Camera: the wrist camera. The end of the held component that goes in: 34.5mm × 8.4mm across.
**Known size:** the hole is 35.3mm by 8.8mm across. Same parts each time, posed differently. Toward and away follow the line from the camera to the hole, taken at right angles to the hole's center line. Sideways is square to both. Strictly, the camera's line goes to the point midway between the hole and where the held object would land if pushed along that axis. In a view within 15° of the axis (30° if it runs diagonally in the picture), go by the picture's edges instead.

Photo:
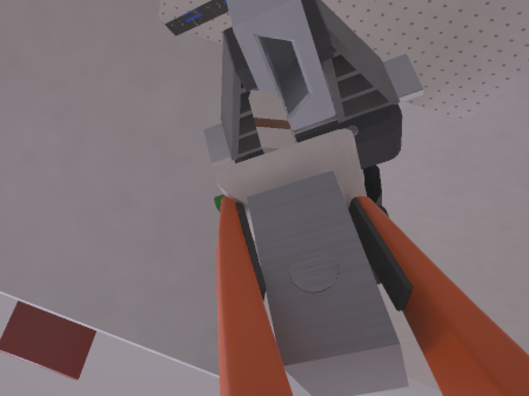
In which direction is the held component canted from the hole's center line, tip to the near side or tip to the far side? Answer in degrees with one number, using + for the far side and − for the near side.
-7.8

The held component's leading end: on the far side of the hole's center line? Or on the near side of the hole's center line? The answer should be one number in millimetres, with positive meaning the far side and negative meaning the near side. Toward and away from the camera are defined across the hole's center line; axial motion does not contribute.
3.8

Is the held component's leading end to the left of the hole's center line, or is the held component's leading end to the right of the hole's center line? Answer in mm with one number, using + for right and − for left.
-8.1
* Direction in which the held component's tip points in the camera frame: [-0.07, -0.80, 0.60]
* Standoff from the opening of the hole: 11.3 mm

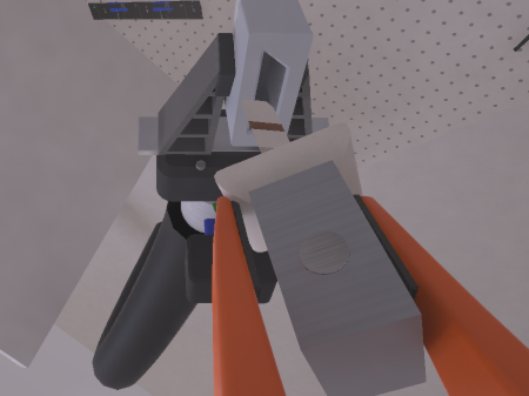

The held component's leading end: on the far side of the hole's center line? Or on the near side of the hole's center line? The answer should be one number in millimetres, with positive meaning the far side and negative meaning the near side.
-3.4

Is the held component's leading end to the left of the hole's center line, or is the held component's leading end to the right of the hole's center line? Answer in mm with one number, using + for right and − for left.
-3.9
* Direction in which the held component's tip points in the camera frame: [-0.12, -0.71, 0.69]
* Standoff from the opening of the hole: 17.3 mm

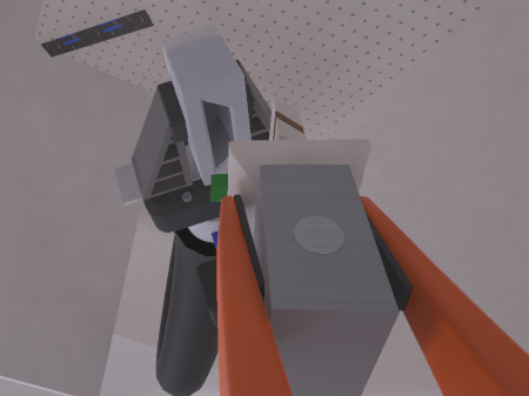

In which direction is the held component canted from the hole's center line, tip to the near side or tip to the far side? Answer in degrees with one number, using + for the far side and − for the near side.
11.4

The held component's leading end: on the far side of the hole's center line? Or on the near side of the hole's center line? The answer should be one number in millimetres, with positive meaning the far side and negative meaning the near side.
-2.2

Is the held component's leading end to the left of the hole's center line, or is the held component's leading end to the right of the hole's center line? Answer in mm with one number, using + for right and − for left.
18.7
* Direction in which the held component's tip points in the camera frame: [0.09, -0.68, 0.73]
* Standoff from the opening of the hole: 11.5 mm

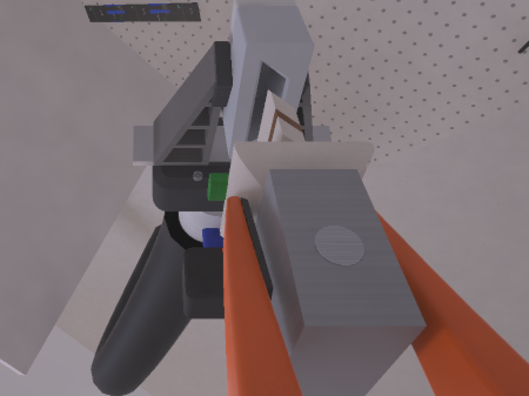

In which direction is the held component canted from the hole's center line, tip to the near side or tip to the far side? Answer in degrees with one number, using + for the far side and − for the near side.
0.0

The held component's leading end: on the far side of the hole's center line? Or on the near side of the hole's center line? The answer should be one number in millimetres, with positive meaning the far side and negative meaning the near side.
0.0

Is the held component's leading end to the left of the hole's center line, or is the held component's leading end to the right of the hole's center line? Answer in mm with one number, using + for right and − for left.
0.0
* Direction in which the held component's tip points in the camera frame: [0.00, -0.72, 0.69]
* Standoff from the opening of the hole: 7.5 mm

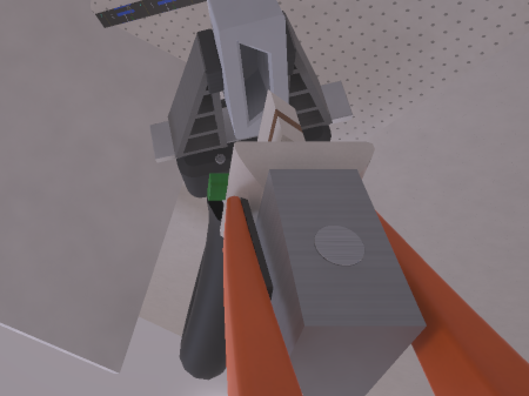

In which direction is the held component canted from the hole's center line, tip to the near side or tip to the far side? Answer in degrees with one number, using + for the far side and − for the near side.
2.7

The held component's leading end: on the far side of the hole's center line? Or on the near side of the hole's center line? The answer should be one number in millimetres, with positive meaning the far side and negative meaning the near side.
2.7
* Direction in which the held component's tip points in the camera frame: [0.00, -0.72, 0.69]
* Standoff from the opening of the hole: 17.1 mm

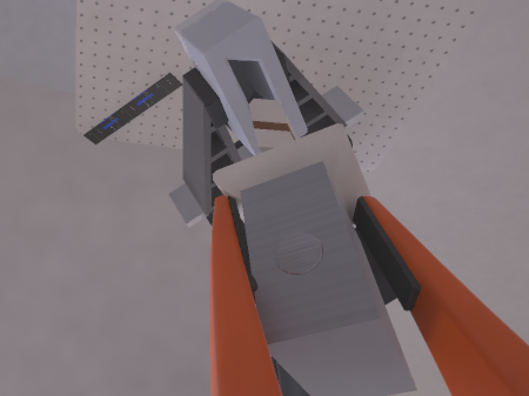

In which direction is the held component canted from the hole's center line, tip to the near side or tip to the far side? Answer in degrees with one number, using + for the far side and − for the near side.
1.1

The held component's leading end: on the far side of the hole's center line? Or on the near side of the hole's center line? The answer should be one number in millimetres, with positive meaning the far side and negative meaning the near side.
6.1

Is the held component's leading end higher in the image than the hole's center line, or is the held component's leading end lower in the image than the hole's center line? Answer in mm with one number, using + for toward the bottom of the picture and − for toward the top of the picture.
2.7
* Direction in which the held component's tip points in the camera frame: [0.00, -0.72, 0.69]
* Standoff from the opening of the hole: 8.9 mm

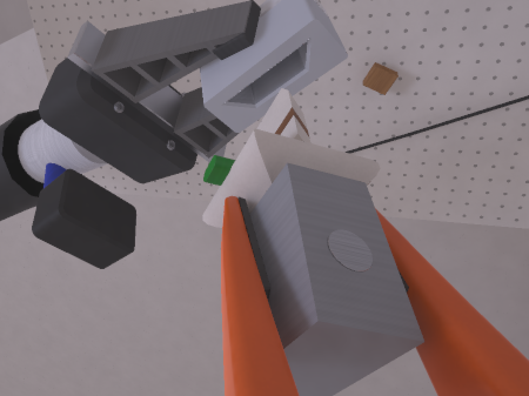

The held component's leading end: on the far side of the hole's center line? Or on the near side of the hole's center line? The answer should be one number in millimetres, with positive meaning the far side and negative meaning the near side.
-1.7

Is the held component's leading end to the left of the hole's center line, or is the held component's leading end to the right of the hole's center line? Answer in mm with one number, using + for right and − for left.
-3.8
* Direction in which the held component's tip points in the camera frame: [0.05, -0.73, 0.68]
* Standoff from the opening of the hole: 22.0 mm

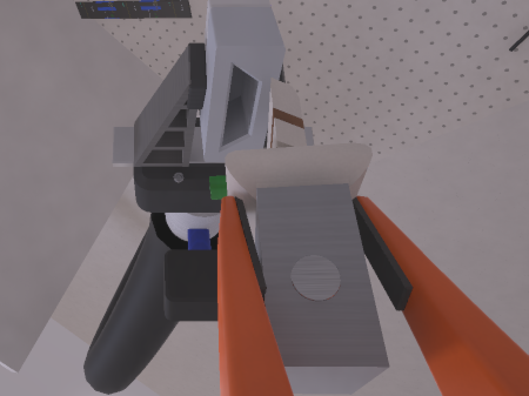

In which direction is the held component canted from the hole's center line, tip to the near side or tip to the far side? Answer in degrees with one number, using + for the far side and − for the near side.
-10.9

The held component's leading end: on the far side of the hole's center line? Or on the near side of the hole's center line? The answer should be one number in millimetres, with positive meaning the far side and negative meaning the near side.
-3.2

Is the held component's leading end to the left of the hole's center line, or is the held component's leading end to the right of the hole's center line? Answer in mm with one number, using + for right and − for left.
12.5
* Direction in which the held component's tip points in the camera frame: [0.03, -0.86, 0.51]
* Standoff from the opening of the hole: 5.6 mm
